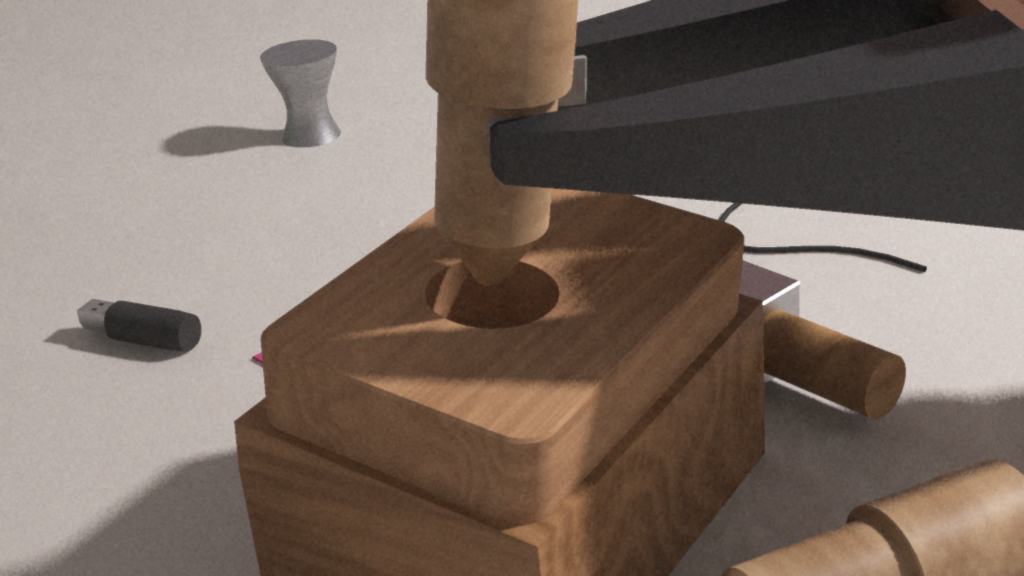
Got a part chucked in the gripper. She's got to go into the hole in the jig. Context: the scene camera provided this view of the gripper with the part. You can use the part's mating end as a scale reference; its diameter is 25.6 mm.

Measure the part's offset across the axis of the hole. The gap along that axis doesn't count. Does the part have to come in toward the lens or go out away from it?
in
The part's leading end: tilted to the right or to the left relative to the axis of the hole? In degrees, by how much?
Left, 2°
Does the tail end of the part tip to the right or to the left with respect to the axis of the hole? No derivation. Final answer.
Right
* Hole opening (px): [492, 292]
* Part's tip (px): [488, 278]
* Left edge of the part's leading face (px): [475, 278]
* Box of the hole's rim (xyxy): [425, 258, 559, 328]
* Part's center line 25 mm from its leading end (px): [493, 181]
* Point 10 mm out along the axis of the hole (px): [492, 253]
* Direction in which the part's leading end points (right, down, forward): [-0.05, 0.85, 0.52]
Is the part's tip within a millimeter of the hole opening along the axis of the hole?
Yes
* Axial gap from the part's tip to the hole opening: 0.3 mm
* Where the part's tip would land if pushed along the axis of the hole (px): [488, 279]
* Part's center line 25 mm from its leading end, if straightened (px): [488, 181]
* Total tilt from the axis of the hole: 2°
